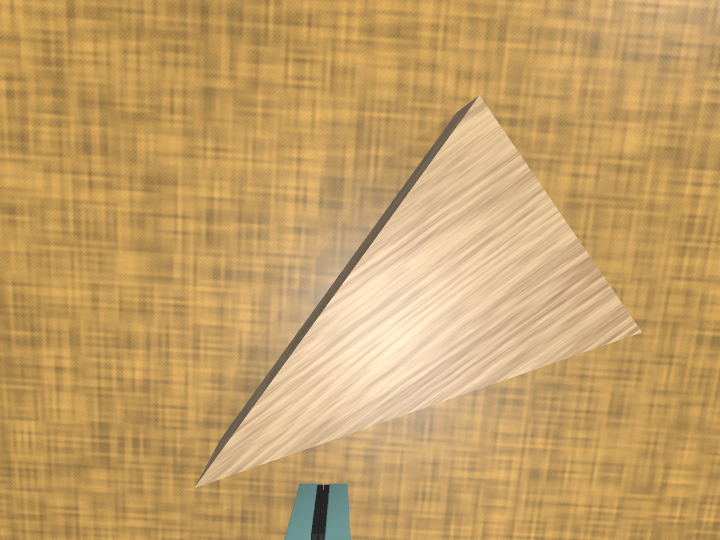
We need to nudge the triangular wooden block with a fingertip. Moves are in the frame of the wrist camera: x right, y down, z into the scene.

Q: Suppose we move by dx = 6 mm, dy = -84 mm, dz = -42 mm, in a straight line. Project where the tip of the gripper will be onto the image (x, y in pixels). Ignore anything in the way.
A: (334, 220)

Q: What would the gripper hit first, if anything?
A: The triangular wooden block
